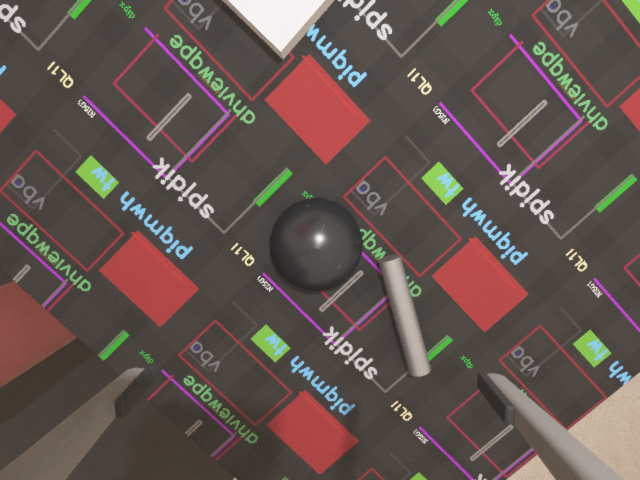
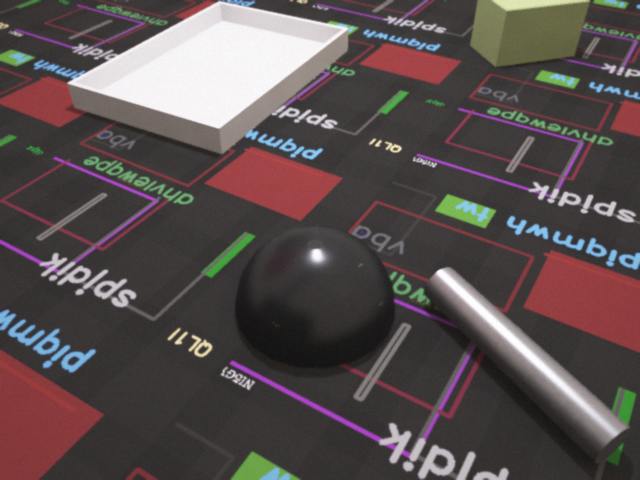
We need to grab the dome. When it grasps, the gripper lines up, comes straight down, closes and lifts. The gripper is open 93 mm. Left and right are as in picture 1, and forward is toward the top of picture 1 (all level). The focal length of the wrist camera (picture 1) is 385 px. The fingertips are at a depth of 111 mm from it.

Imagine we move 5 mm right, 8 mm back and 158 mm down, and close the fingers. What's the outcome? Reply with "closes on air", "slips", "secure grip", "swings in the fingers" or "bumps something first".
closes on air

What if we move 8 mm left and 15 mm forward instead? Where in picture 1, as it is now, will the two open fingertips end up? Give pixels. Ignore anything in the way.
(121, 323) and (451, 329)

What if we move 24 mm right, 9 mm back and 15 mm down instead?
(246, 375) and (527, 379)

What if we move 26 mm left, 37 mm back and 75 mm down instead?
(170, 368) and (357, 371)

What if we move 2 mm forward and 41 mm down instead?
(198, 316) and (434, 320)

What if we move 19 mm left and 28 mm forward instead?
(79, 278) and (415, 284)

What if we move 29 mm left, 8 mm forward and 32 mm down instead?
(111, 309) and (365, 313)

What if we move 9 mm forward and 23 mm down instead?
(180, 315) and (451, 319)
